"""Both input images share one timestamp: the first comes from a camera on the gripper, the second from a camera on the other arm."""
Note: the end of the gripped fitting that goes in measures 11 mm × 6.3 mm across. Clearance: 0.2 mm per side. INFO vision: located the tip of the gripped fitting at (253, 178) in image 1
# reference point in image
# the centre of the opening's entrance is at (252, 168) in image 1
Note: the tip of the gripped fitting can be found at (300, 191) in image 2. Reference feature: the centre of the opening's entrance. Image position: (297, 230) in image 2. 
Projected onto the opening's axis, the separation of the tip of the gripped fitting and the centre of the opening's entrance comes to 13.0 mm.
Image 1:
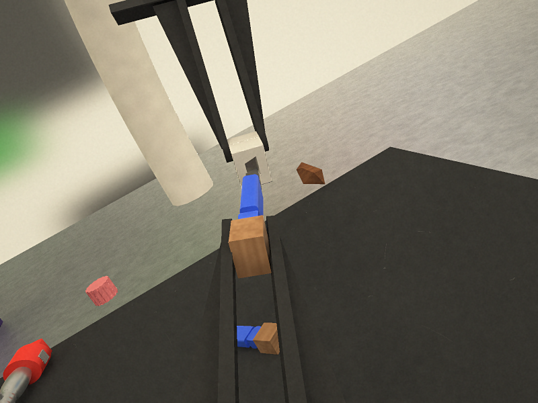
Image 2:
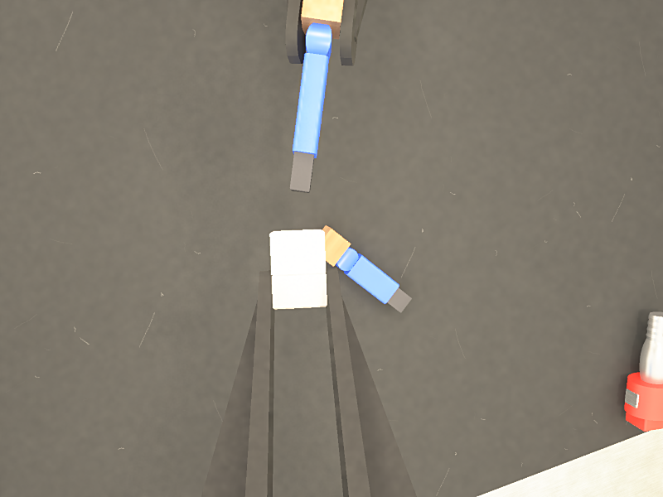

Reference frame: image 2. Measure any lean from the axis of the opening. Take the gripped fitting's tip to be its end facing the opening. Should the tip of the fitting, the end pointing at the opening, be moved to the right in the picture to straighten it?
Yes
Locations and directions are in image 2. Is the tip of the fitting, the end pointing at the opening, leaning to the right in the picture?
No
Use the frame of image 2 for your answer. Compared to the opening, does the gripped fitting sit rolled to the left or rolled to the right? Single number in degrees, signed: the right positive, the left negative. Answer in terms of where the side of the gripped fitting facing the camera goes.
-3
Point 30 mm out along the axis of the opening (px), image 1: (262, 191)
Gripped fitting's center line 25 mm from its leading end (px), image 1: (252, 201)
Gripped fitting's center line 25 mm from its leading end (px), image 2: (309, 115)
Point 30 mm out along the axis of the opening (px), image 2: (293, 139)
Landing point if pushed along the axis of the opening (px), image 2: (301, 230)
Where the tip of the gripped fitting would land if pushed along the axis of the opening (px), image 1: (249, 168)
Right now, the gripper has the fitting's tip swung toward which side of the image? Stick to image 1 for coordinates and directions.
Right
